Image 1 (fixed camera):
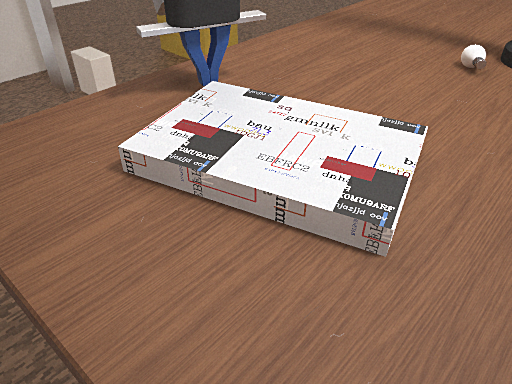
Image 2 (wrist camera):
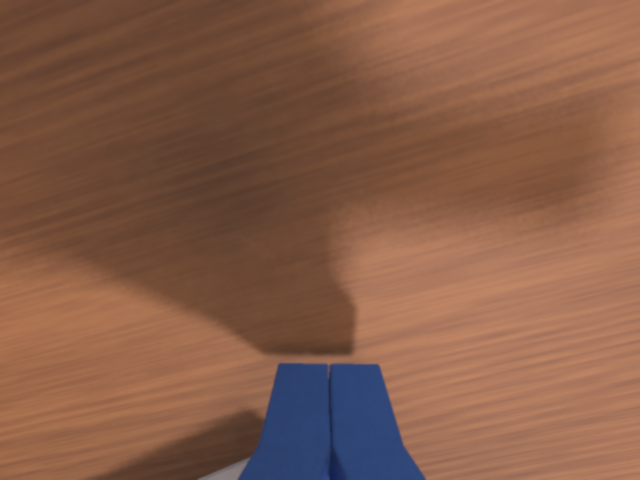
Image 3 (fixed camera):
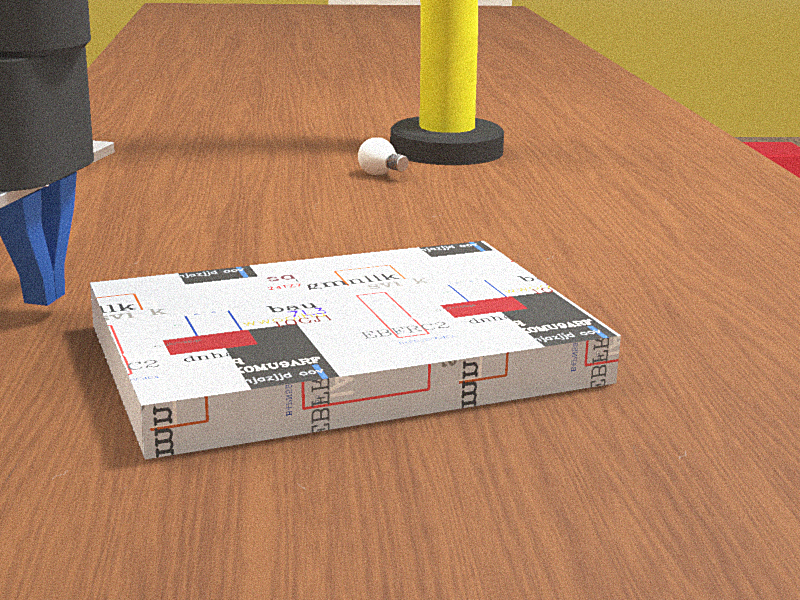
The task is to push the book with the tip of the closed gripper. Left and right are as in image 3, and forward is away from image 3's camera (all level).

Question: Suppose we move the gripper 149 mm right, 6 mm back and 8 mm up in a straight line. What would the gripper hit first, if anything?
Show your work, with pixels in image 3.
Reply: Path of the gripper's tip: (44, 298) to (343, 293)
Height above the table: 9 mm to 17 mm
After 25 mm, a finger hits the book at (93, 282).
Answer: The book
